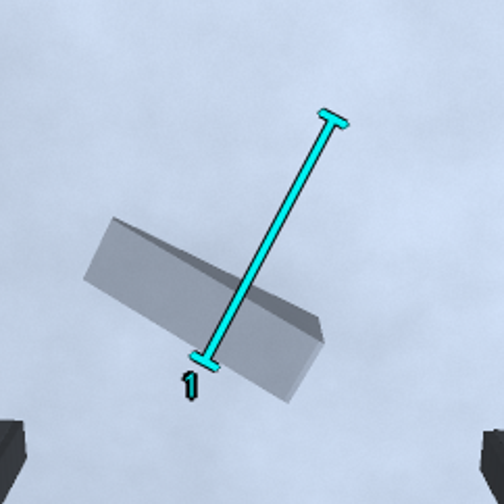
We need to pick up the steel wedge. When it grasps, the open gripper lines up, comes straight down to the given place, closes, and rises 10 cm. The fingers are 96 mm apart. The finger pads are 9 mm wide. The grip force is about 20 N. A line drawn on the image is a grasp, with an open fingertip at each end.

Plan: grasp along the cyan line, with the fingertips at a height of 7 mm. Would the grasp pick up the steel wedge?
Yes
